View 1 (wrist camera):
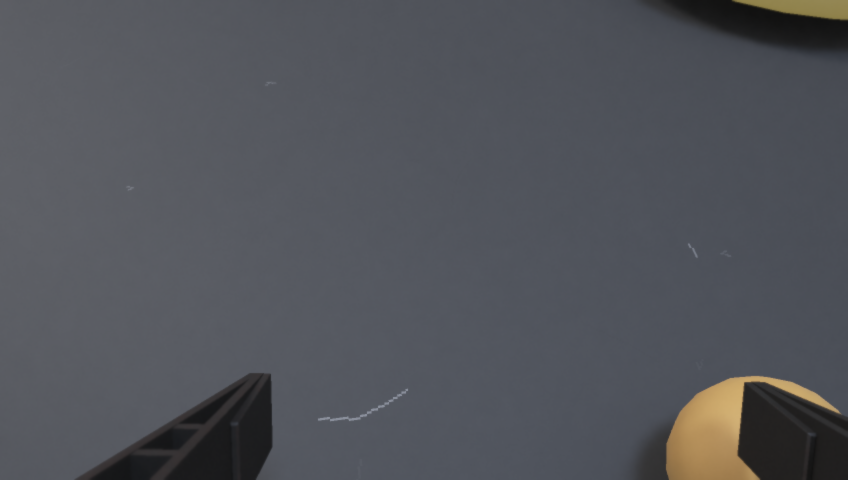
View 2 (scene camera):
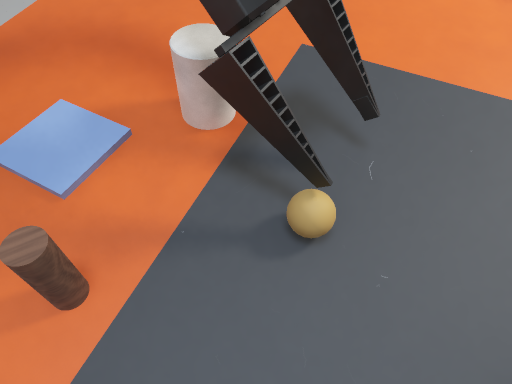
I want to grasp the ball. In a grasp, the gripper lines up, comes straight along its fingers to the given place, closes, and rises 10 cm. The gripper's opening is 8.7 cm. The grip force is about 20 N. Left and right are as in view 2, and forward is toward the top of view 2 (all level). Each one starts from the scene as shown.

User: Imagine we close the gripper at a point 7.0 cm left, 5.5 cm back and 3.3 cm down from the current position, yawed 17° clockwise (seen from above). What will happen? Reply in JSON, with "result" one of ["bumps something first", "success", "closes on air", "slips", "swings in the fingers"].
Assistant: {"result": "bumps something first"}

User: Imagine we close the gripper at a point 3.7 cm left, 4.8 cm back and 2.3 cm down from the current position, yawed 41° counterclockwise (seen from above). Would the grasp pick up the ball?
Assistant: Yes

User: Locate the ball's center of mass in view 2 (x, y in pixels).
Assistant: (311, 213)

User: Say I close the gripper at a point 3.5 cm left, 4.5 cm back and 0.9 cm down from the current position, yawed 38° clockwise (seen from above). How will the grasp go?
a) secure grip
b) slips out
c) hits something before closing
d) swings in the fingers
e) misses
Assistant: b

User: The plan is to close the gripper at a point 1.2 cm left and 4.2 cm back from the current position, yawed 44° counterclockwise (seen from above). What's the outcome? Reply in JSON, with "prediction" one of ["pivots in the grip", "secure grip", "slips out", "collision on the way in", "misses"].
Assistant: {"prediction": "misses"}

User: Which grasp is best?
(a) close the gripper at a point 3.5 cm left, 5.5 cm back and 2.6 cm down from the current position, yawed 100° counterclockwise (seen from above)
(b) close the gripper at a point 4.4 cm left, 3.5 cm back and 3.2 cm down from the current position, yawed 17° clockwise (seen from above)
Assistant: (a)

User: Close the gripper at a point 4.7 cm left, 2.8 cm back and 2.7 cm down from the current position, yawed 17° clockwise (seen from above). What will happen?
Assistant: A finger catches its edge, and pushes it aside.

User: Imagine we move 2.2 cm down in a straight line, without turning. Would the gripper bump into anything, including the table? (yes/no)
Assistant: yes

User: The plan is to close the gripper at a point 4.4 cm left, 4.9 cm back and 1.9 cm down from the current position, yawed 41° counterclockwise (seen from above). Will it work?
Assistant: No.

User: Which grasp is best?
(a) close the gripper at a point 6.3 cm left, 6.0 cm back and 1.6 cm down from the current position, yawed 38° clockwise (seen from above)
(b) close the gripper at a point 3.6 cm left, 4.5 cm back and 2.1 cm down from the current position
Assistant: (b)
